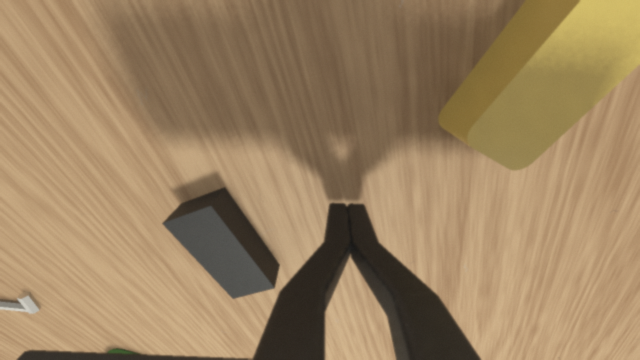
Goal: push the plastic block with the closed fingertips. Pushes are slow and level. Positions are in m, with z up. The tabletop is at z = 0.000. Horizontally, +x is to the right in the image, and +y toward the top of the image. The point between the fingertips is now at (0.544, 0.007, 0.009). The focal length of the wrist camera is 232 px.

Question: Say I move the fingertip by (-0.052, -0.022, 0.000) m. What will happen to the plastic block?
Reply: It slides along with almost no turn.
